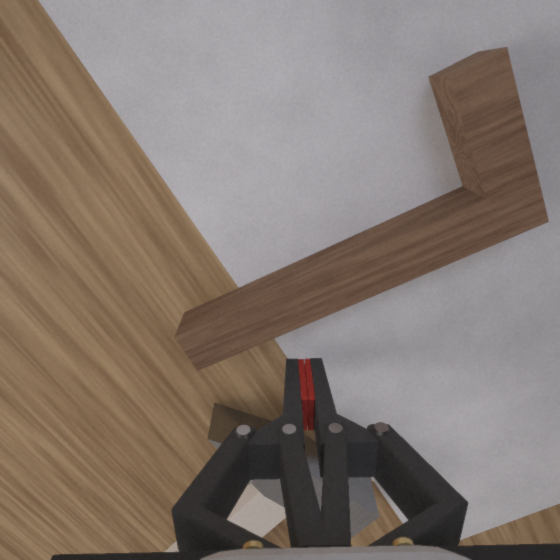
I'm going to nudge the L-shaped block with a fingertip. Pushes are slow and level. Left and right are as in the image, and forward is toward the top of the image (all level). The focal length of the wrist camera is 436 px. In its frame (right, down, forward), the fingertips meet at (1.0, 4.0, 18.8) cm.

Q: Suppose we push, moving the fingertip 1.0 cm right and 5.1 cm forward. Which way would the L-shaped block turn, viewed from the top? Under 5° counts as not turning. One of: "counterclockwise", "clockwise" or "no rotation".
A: clockwise

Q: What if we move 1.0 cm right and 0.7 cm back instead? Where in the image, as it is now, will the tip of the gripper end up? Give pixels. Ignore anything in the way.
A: (326, 386)

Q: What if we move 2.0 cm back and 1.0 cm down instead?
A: (301, 396)
